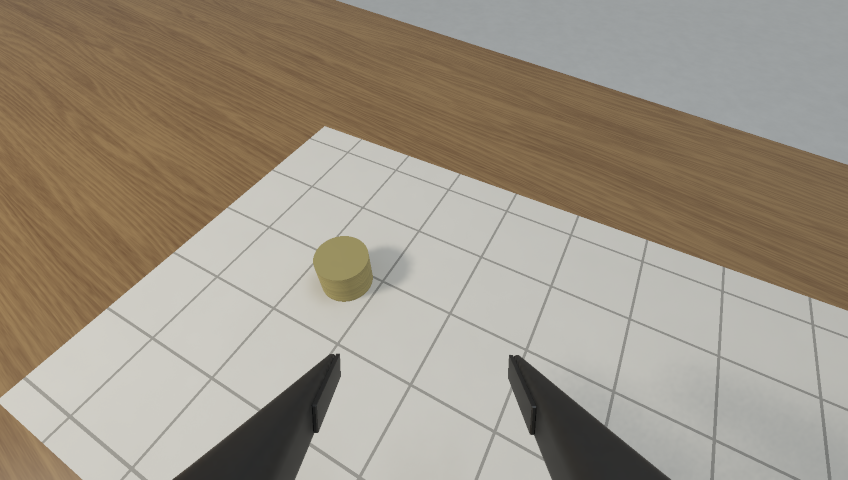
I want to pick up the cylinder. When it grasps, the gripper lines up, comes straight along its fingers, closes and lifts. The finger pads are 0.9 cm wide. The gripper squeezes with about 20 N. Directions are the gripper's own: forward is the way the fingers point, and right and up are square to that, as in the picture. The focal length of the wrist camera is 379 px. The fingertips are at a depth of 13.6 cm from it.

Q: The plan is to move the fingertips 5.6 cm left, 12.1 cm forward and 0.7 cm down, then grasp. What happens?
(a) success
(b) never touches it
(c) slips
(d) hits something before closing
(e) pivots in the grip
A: a

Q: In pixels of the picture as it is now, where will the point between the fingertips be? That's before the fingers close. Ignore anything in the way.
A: (342, 281)

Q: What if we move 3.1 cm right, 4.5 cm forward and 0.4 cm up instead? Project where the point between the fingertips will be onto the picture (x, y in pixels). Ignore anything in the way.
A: (490, 309)

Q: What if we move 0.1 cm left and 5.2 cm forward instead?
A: (423, 310)
